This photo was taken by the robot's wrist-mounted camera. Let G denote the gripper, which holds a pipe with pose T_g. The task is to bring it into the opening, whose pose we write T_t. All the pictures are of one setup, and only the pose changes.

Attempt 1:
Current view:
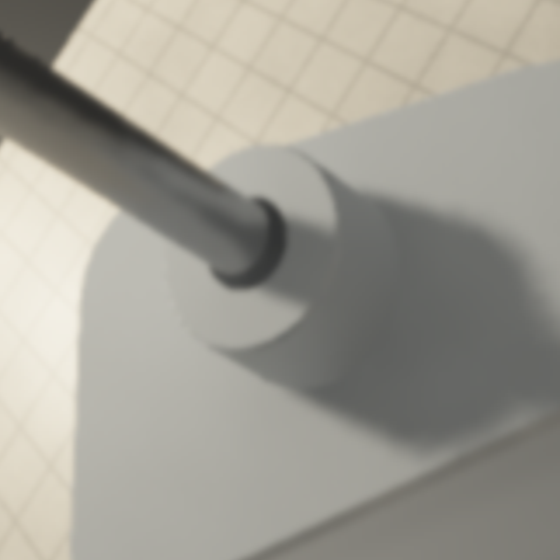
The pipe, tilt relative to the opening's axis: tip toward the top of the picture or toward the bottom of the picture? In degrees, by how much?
0°
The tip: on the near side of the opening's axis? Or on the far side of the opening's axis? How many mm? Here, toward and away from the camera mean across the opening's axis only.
0.0 mm
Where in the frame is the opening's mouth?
[246, 242]
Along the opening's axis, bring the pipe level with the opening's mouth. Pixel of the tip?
[246, 242]

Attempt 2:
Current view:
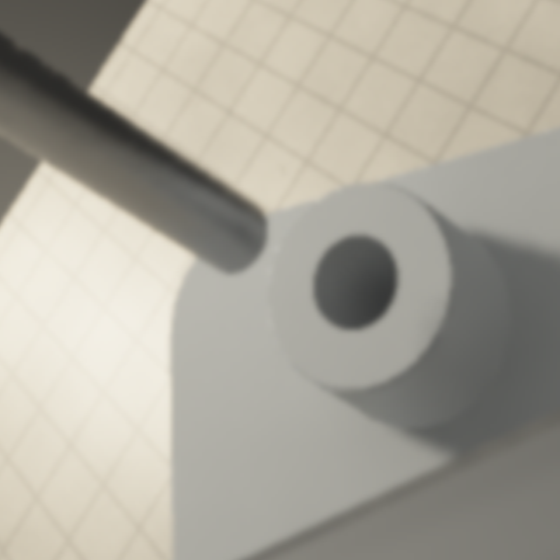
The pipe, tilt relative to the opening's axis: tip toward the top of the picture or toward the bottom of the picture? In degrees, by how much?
0°
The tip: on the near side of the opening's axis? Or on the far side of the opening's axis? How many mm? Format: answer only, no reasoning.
far side, 4.7 mm
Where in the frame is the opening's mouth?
[354, 281]
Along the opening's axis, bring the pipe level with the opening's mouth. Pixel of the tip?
[307, 282]

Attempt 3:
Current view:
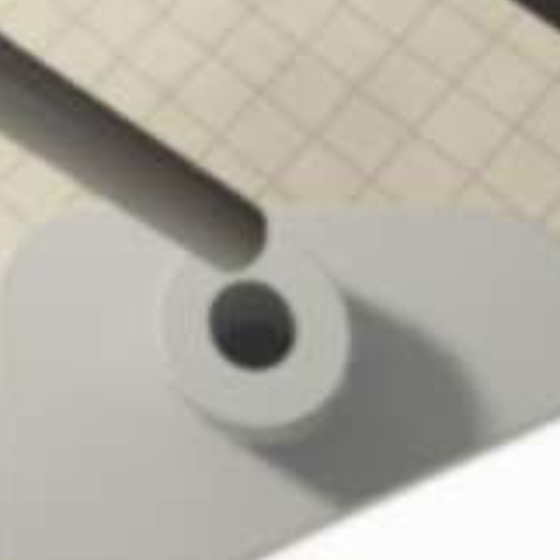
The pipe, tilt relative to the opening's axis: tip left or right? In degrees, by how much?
right, 32°
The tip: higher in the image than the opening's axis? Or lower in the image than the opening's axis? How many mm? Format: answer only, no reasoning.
higher, 3.5 mm
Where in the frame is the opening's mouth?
[251, 324]
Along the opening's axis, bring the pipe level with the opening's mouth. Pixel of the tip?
[246, 291]

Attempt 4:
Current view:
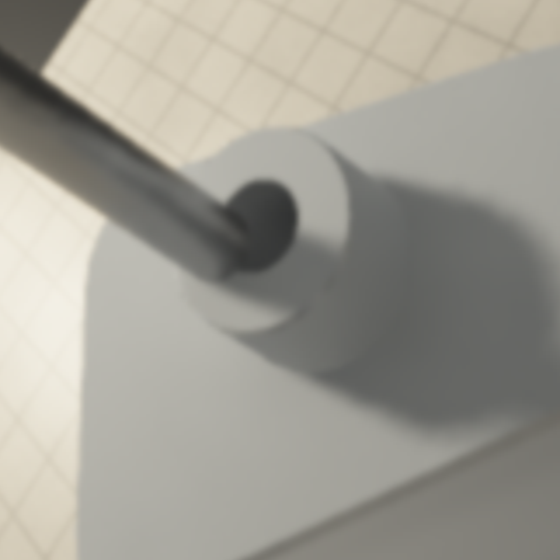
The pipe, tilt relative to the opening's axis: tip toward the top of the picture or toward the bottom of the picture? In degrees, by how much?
down, 1°
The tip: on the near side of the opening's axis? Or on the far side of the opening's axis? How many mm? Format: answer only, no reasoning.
far side, 2.8 mm
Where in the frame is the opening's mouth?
[256, 225]
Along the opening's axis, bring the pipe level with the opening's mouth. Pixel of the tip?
[218, 246]

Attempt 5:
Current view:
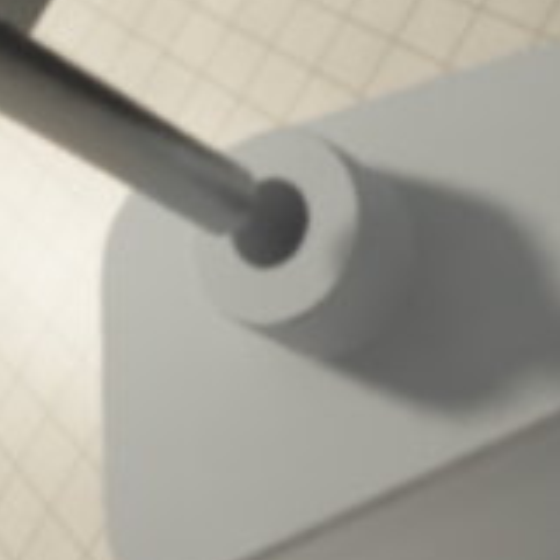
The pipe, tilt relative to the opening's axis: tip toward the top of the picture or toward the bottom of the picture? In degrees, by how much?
0°
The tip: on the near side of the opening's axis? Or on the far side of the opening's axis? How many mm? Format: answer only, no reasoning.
near side, 0.2 mm
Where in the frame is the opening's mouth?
[268, 222]
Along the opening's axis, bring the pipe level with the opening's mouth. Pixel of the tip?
[269, 224]

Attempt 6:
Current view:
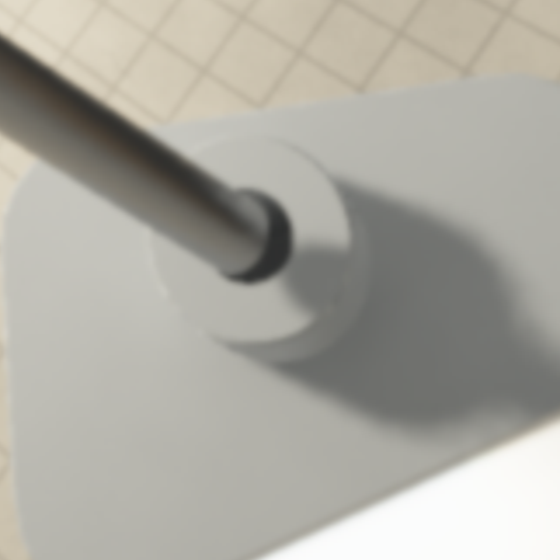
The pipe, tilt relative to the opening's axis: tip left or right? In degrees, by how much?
right, 21°
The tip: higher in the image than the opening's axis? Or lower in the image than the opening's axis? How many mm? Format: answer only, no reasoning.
lower, 1.3 mm
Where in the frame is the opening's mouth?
[246, 235]
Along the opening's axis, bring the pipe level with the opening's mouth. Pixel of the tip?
[249, 248]

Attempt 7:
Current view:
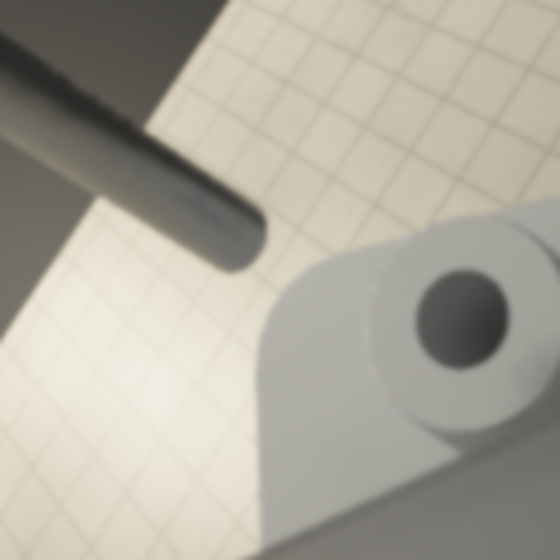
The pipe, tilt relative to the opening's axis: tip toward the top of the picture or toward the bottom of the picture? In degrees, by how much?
up, 1°
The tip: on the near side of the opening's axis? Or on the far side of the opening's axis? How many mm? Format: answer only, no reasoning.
far side, 12.6 mm
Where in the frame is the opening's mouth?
[461, 318]
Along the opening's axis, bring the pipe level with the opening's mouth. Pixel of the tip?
[336, 305]
